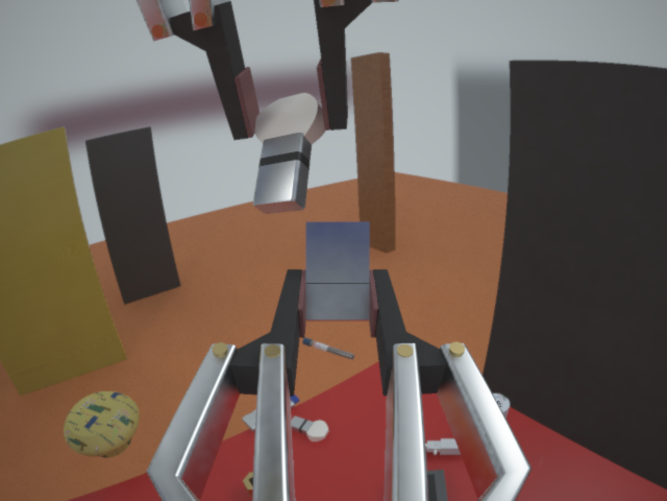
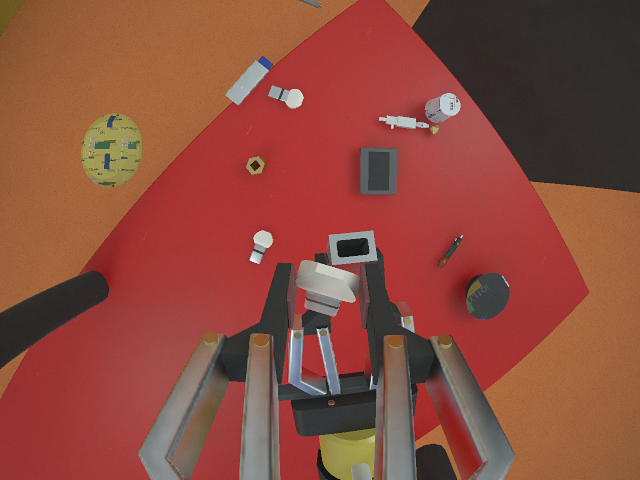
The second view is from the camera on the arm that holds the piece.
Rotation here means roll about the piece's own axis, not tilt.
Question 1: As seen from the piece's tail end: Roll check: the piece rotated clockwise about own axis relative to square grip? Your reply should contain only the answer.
Yes

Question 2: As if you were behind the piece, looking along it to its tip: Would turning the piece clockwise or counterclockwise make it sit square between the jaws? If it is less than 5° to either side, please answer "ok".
Counterclockwise

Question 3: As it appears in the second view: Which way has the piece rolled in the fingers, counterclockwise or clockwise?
Clockwise

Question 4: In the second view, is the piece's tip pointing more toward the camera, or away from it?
Away
